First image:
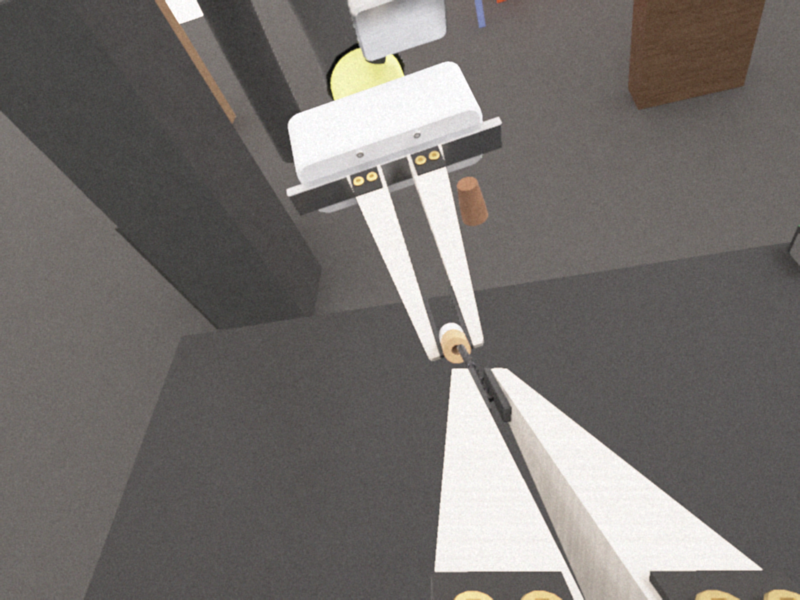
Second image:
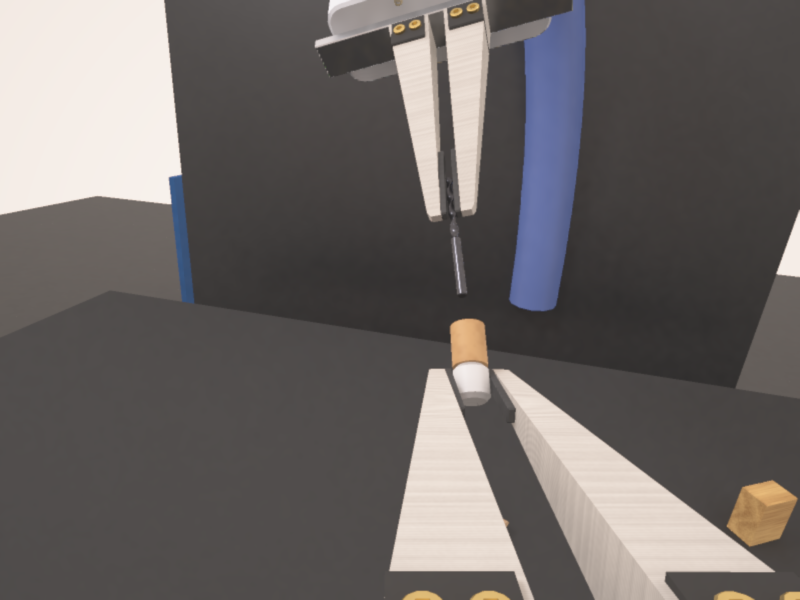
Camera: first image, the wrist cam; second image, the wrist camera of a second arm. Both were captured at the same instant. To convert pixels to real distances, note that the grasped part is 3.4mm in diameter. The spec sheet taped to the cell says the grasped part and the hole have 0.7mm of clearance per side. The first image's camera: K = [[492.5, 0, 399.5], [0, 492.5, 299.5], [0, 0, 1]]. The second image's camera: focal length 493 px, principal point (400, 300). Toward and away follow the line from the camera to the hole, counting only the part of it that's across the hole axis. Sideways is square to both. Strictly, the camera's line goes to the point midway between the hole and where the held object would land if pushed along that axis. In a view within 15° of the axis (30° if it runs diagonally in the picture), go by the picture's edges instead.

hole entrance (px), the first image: (457, 350)
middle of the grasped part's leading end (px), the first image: (460, 347)
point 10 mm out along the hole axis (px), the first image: (459, 357)
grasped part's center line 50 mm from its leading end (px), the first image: (486, 392)
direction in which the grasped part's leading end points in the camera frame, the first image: [-0.04, -0.19, 0.98]
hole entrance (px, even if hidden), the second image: (467, 326)
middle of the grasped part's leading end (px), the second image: (462, 295)
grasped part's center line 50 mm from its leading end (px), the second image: (450, 190)
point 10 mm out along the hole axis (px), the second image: (465, 301)
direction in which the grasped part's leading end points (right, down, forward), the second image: [0.04, 0.86, -0.51]
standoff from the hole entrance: 10.2 mm
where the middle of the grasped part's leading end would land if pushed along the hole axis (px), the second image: (464, 321)
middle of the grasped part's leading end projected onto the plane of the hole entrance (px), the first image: (457, 341)

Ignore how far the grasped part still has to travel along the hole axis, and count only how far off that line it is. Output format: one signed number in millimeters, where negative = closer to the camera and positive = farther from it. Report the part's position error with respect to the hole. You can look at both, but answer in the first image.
-3.7

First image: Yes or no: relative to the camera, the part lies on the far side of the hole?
No

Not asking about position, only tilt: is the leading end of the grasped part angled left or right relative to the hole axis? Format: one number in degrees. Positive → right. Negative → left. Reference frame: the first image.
-2
